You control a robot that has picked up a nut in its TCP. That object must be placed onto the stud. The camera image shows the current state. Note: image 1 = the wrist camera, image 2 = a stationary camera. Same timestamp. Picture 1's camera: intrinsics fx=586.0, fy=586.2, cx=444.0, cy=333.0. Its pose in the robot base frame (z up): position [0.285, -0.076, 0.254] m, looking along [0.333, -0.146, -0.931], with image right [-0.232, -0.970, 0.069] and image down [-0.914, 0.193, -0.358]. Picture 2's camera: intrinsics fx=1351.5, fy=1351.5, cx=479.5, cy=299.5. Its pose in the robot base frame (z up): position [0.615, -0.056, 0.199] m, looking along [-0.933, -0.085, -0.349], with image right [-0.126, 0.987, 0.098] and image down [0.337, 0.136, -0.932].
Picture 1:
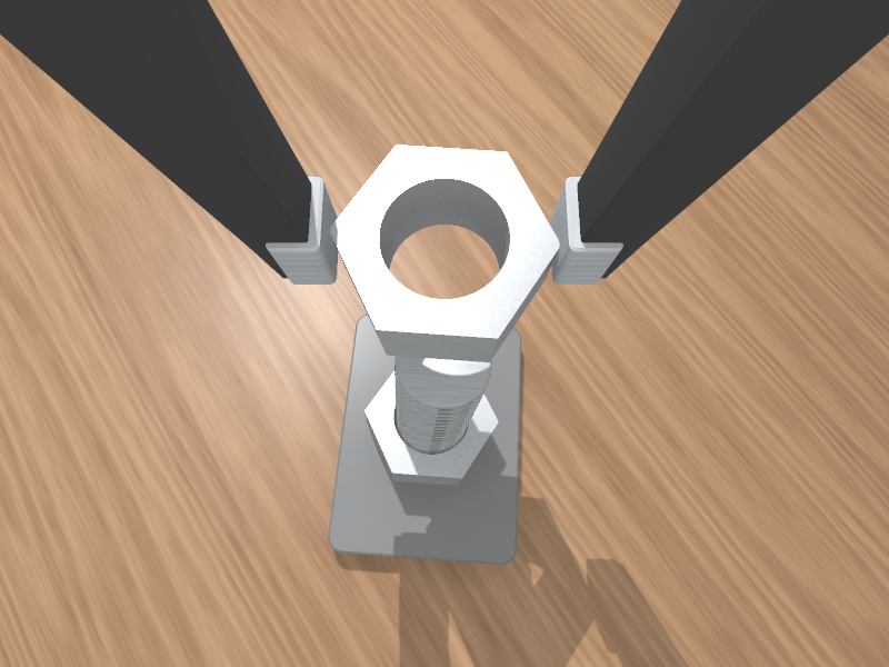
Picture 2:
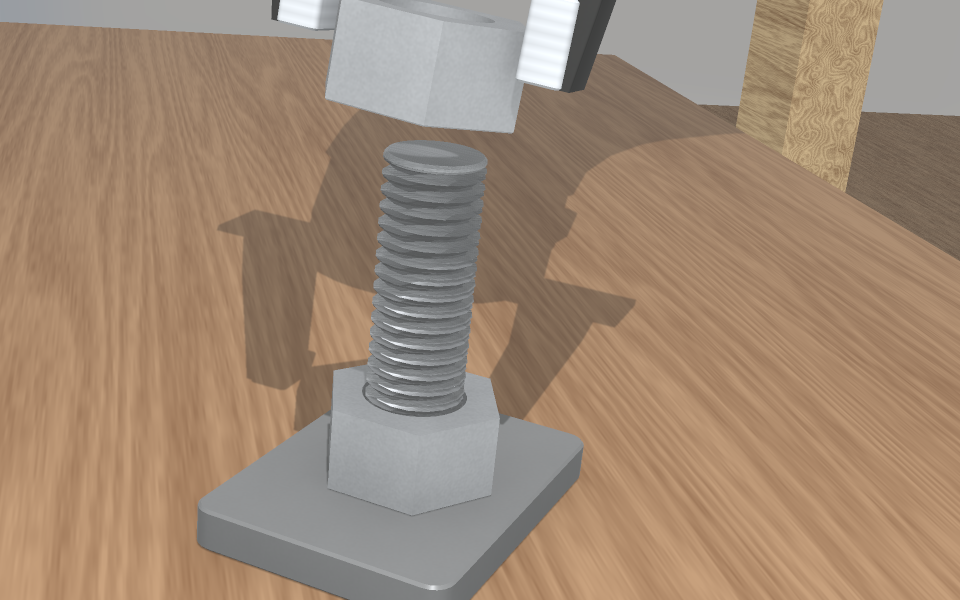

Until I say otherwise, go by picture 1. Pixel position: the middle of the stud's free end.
x=444, y=359
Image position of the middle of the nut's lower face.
x=444, y=275
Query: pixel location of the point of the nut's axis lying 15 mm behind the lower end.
x=444, y=248
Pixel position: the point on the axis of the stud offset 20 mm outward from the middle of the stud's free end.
x=450, y=328
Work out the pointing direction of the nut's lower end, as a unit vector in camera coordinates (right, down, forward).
[0.00, 0.26, 0.96]
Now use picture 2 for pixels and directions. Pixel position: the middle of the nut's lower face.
x=416, y=107
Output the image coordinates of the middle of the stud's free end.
x=436, y=152
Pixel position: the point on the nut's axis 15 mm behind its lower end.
x=430, y=35
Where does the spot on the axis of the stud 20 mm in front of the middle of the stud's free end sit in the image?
x=444, y=63
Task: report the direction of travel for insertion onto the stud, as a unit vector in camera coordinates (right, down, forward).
[-0.10, 0.93, 0.35]
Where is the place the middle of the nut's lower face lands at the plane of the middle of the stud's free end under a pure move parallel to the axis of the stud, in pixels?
x=411, y=168
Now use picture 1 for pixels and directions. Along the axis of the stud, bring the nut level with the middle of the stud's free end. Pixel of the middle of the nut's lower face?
x=440, y=299
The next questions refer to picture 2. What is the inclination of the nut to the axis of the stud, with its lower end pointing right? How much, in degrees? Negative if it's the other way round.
-6
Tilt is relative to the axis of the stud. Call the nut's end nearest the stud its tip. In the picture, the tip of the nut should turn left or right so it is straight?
right
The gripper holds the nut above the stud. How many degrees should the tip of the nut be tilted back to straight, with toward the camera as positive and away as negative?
-4°
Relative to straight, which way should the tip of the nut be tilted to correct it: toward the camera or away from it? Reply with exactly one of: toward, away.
away
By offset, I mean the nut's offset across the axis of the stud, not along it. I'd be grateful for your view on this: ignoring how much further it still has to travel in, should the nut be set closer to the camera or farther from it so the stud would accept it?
farther
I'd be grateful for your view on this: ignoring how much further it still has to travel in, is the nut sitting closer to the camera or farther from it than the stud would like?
closer
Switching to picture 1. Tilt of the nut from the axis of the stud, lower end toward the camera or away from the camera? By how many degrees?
6° away
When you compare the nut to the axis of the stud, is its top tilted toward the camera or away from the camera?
Toward
